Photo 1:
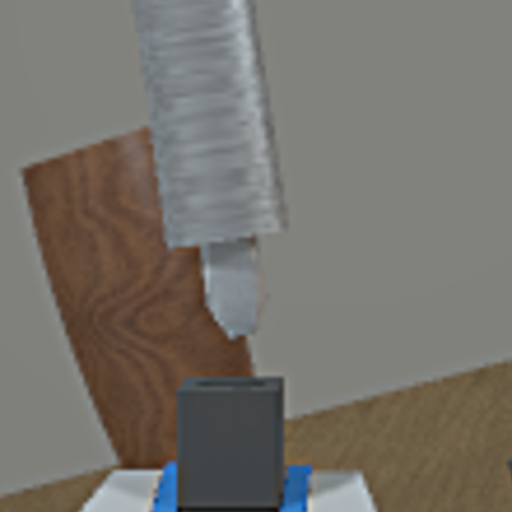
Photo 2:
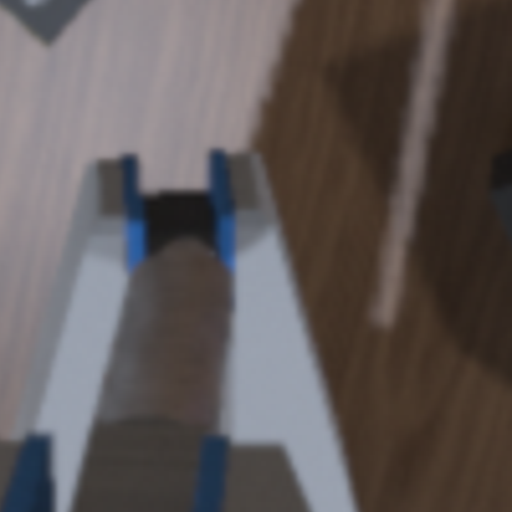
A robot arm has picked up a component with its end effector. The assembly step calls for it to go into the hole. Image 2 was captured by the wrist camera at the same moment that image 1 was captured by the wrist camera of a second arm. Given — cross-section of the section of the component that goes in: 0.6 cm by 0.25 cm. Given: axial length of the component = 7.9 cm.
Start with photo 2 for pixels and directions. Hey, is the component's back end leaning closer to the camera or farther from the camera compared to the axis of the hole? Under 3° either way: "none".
Closer
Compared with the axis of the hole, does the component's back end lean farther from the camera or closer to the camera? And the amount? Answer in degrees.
Closer, 6.0°
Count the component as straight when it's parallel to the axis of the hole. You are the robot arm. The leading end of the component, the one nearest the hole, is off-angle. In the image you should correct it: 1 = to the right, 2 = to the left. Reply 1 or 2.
2
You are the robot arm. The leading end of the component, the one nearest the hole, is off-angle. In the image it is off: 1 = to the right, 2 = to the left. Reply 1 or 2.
1
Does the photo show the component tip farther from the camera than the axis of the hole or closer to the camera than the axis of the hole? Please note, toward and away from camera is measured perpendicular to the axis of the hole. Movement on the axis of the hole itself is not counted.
Closer
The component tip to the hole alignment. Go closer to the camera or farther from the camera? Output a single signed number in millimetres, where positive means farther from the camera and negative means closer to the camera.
+8.8
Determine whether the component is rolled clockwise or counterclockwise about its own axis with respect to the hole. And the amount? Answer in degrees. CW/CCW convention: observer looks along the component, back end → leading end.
Hard to tell from this view: probably between 22.0° clockwise and 6.0° counterclockwise. A closer look or another angle would help.
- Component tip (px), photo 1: [242, 335]
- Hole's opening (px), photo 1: [231, 383]
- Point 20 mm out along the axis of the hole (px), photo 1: [230, 169]
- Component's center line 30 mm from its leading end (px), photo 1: [198, 38]
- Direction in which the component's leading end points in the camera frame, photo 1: [0.16, 0.98, -0.11]
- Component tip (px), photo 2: [188, 243]
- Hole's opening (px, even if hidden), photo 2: [187, 296]
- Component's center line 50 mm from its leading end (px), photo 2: [146, 472]
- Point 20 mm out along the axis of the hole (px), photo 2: [201, 389]
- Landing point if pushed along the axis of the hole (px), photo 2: [186, 232]
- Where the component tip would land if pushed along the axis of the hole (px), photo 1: [242, 361]
